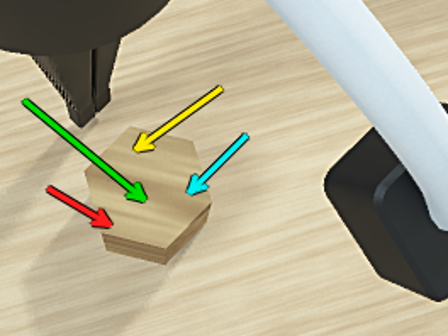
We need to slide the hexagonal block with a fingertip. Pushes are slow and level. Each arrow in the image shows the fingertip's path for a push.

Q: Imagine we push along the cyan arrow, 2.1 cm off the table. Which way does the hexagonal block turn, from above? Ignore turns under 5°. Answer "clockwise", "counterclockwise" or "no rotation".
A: clockwise
